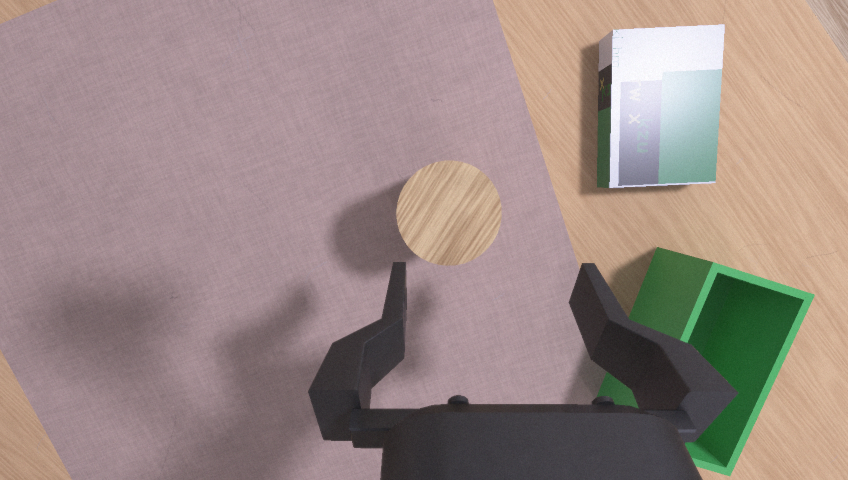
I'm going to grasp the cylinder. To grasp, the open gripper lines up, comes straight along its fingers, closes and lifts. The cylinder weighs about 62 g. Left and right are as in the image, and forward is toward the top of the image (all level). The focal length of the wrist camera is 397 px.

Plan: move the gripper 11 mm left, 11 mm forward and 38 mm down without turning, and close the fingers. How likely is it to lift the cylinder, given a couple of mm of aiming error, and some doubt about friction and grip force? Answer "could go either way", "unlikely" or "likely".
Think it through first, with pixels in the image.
Open fingertips: [385, 238] and [521, 239]
Their height above the table: 52 mm
Way in: clear.
The fingers overlap it by 17 mm from their tips.
Width at the pads: 43 mm
Once gripped, the pads press on it about 15° from head-on.
Weight: about 62 g
Center of mass: [444, 209]
The pads can hold that.
Answer: likely

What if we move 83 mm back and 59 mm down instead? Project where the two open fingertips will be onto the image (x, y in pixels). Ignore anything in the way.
[411, 403] and [526, 403]

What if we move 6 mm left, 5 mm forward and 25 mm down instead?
[395, 256] and [540, 257]

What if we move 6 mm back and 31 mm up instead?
[402, 328] and [612, 329]
